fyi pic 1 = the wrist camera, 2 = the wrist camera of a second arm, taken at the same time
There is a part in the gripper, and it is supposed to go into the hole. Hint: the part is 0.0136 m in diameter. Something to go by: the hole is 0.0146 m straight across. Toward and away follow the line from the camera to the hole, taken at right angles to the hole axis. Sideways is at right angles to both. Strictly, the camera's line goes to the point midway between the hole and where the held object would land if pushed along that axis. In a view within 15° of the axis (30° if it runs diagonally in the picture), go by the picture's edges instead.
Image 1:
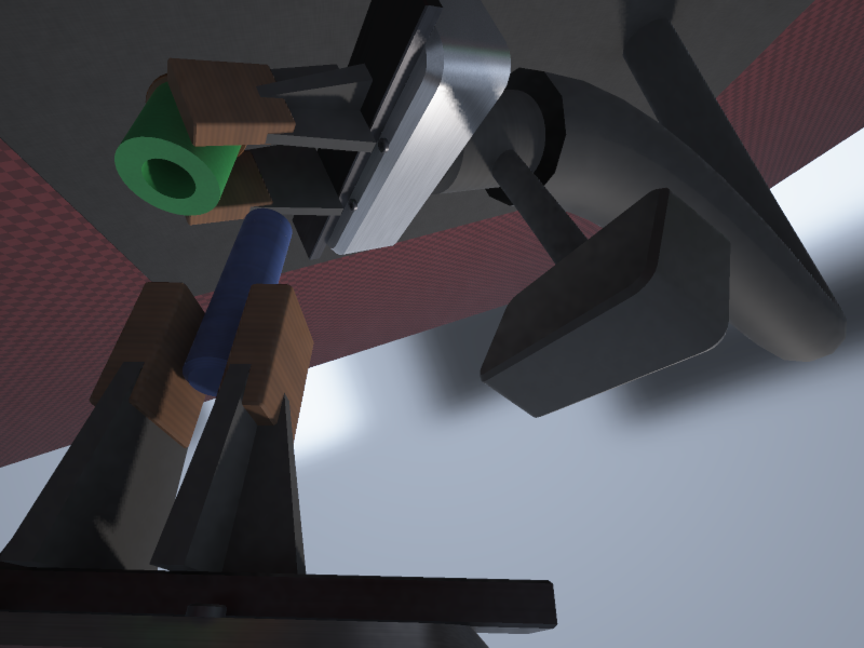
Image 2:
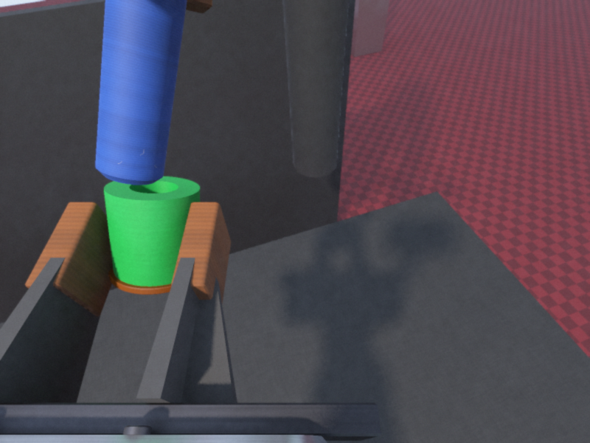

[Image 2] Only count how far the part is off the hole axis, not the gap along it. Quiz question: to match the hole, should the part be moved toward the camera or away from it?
Away from it
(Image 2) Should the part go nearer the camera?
No
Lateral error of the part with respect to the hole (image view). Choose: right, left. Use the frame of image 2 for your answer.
Left
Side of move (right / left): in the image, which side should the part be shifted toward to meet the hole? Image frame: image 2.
Right
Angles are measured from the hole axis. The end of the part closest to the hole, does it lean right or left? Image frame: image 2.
It leans left.
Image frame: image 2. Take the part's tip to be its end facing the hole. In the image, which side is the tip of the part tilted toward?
Left
